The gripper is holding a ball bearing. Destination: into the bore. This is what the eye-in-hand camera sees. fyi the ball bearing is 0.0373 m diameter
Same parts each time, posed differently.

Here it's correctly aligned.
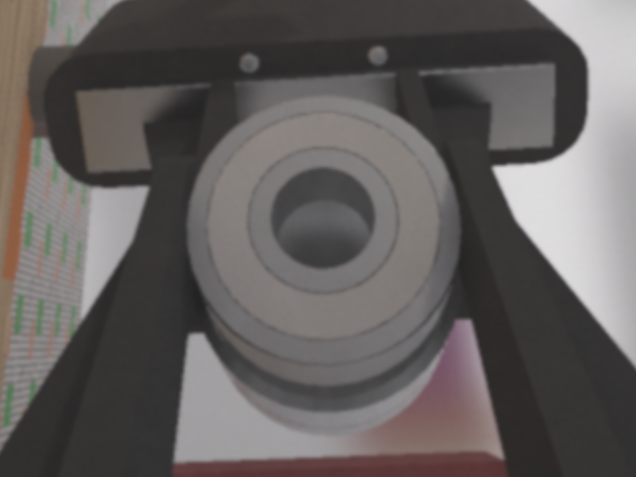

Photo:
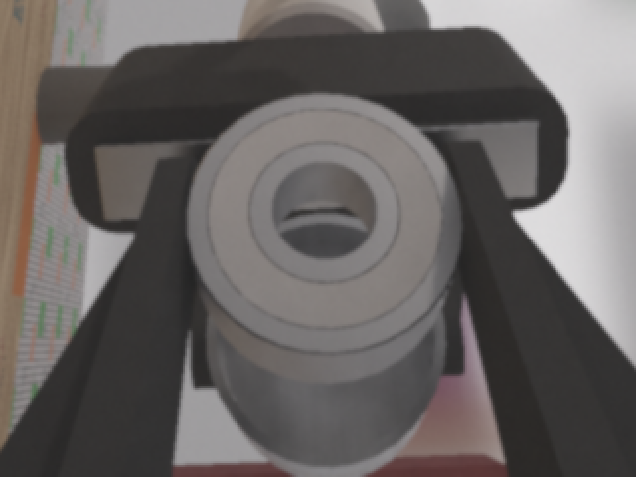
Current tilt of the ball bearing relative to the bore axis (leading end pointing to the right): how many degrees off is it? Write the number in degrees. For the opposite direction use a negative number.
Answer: -3
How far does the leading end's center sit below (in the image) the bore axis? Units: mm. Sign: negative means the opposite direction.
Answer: -4.0
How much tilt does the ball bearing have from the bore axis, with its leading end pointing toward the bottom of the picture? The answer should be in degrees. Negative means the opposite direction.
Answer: +4
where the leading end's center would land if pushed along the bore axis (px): x=326, y=305
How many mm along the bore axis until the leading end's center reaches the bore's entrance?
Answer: Unclear when looking along the axis: roughly 25 to 40 mm. A side view would help.

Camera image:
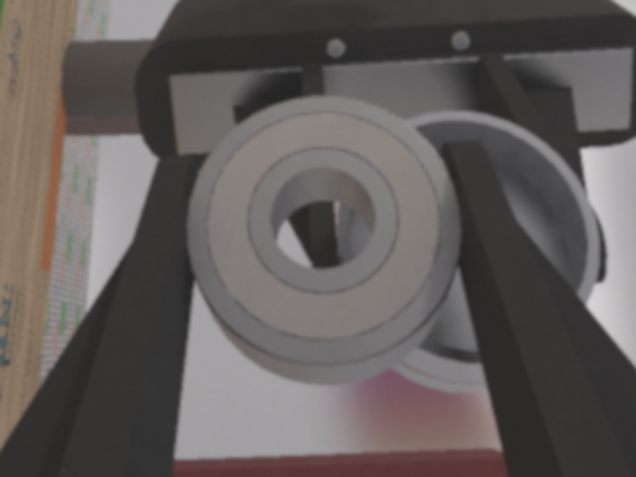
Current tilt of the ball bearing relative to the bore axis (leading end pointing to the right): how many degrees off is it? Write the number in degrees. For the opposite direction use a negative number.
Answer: 0
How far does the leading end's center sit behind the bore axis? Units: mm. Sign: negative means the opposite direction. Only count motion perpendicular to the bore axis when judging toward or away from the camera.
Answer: -11.9
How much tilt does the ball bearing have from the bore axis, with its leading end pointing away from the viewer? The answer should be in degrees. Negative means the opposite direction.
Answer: 0
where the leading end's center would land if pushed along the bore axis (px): x=325, y=269
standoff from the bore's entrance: 10.6 mm

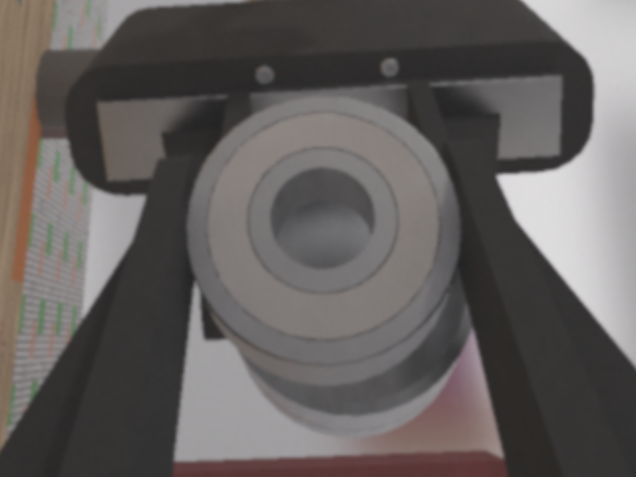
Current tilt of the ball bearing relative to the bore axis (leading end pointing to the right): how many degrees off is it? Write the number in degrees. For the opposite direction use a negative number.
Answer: 0
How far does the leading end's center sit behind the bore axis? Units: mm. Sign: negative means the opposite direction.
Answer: -0.7
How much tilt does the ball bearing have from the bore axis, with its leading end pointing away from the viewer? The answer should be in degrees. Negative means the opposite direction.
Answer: 0
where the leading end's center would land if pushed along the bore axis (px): x=326, y=275
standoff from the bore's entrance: 13.7 mm

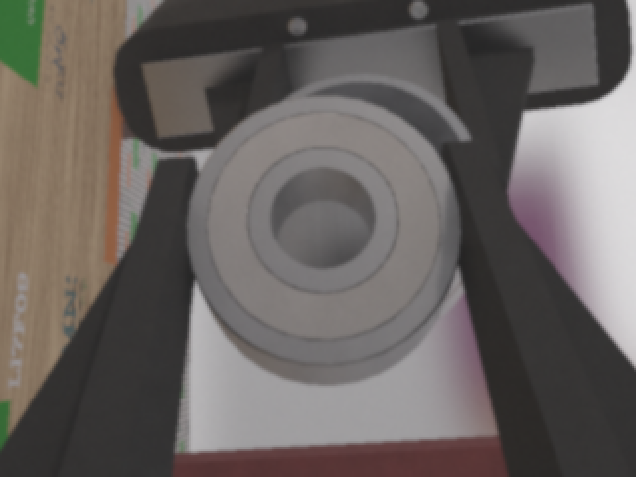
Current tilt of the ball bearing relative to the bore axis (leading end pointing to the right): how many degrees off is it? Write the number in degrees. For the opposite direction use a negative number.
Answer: -7
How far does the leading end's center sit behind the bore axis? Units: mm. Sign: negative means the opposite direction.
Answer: -12.7
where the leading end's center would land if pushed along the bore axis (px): x=335, y=269
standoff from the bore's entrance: 11.2 mm

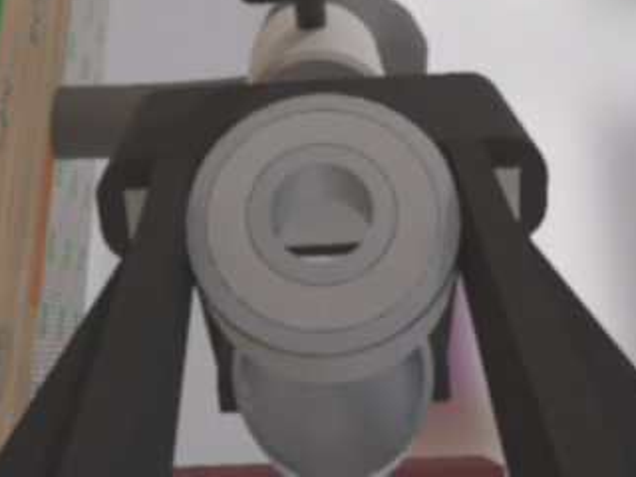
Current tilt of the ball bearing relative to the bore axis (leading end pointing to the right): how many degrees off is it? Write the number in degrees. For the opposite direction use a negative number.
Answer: +2
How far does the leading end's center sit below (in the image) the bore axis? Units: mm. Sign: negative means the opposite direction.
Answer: -3.5
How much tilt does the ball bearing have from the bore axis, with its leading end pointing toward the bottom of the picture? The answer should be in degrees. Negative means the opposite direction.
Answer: +3
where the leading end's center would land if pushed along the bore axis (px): x=331, y=347
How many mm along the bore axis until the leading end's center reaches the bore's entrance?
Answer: Unclear when looking along the axis: roughly 55 to 74 mm. A side view would help.

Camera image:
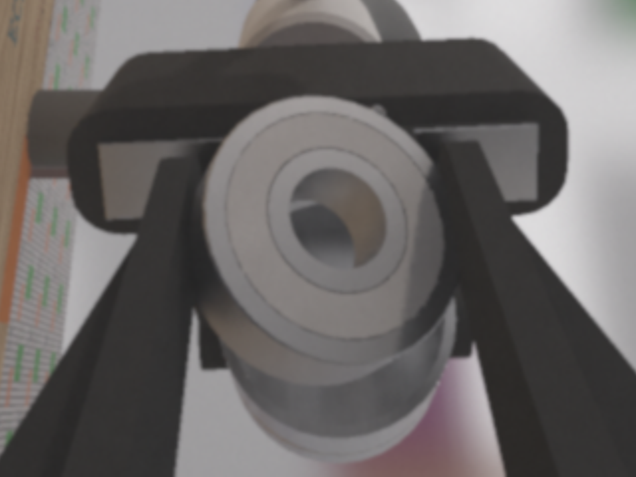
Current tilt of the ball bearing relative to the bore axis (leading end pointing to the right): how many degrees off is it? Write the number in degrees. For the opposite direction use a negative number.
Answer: -20
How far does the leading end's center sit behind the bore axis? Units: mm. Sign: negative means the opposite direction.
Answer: -1.1
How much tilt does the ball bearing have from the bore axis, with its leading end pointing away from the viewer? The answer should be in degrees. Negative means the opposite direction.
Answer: +2
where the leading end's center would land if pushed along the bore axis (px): x=312, y=310
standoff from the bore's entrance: 28.3 mm

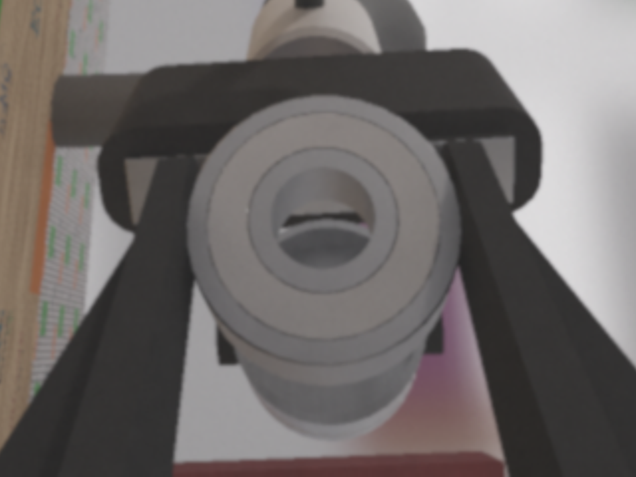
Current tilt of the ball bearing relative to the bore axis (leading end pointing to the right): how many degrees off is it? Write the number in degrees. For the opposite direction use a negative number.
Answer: 0
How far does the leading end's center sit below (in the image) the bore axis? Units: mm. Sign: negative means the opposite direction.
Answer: +5.8
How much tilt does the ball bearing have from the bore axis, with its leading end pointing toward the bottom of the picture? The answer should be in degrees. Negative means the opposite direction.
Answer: 0
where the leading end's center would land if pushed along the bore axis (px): x=330, y=343
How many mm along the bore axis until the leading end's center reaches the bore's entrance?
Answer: Unclear when looking along the axis: roughly 52 to 71 mm. A side view would help.
